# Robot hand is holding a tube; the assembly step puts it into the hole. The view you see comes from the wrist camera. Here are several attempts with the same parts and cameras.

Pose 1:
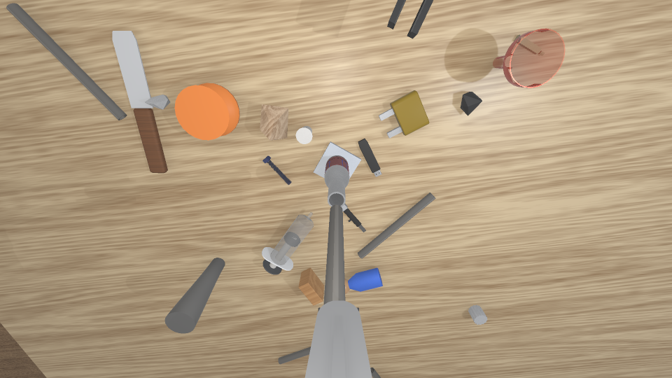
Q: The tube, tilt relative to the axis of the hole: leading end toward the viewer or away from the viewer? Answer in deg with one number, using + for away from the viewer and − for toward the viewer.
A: 0
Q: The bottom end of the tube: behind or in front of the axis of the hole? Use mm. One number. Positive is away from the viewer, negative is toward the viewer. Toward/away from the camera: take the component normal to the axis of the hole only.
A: 0
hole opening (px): x=336, y=200
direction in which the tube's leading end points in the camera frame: [0.00, -0.39, 0.92]
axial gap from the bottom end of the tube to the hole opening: 19 mm

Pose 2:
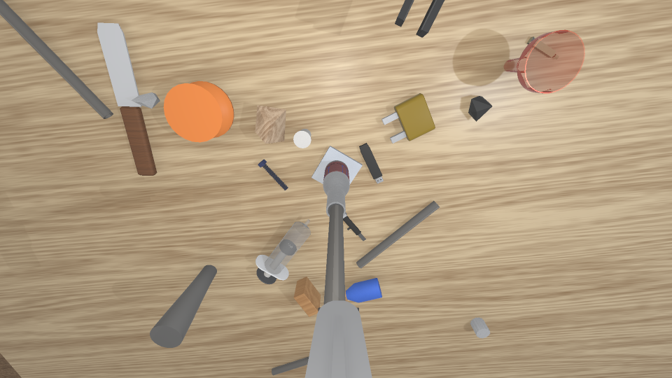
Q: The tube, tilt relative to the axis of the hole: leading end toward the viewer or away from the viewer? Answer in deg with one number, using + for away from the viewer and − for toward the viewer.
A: 0
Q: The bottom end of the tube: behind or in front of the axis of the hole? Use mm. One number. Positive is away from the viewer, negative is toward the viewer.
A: 0
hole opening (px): x=335, y=210
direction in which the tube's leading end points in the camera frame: [0.00, -0.39, 0.92]
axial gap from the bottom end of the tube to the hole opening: 0 mm

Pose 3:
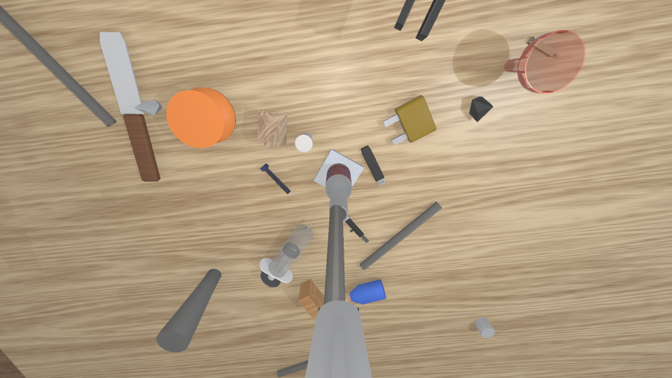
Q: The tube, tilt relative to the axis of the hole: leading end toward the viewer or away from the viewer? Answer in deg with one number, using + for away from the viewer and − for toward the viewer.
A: 0
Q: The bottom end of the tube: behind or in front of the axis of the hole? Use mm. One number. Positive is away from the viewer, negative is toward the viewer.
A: -4
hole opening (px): x=338, y=214
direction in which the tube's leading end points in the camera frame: [0.00, -0.39, 0.92]
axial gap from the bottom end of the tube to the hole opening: 0 mm

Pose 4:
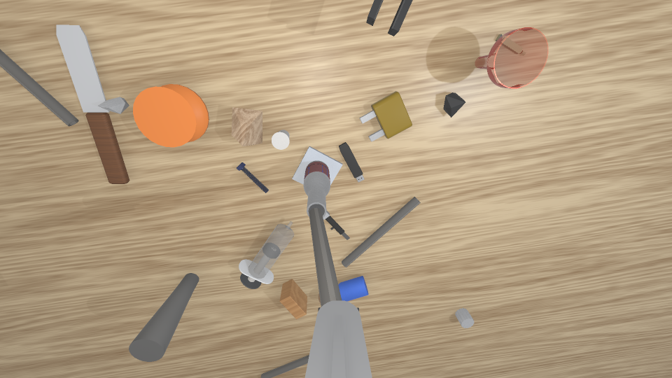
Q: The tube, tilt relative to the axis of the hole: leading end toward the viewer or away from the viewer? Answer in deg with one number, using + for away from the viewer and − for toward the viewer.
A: 1
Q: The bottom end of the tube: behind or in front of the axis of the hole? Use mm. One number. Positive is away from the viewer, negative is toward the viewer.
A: 2
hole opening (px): x=316, y=211
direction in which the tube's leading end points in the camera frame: [-0.16, -0.37, 0.92]
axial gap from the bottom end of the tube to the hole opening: 1 mm

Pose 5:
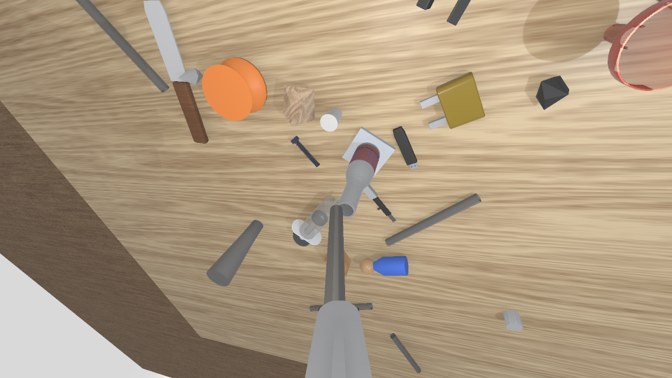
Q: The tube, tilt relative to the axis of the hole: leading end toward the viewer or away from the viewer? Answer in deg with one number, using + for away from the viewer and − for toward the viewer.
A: 18
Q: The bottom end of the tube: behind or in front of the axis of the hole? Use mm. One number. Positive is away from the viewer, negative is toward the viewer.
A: 2
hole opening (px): x=345, y=210
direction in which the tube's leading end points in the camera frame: [0.00, -0.39, 0.92]
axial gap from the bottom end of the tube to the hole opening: 2 mm

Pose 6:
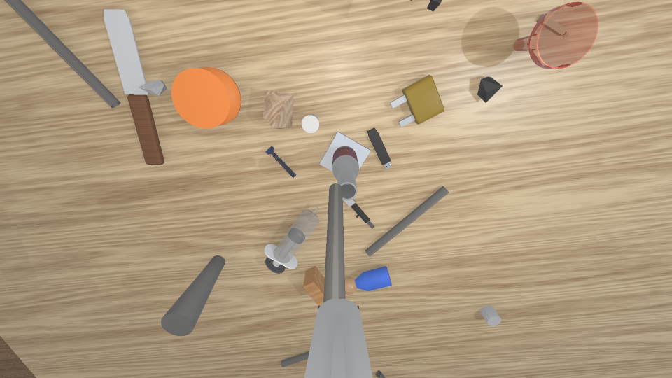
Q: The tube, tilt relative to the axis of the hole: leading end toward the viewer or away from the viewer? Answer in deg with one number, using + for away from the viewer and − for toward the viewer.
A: -10
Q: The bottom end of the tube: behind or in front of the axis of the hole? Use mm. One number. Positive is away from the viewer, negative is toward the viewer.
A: -5
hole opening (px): x=347, y=191
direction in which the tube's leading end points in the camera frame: [0.00, -0.54, 0.84]
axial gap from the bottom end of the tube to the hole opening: 6 mm

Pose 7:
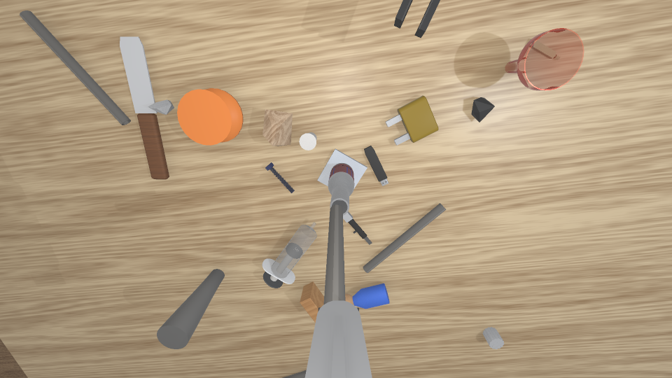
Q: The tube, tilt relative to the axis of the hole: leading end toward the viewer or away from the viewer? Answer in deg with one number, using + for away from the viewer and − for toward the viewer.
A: -3
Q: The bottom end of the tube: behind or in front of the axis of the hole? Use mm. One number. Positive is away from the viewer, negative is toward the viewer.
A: 1
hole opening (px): x=339, y=207
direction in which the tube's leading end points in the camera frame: [0.00, -0.39, 0.92]
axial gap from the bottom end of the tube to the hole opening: 4 mm
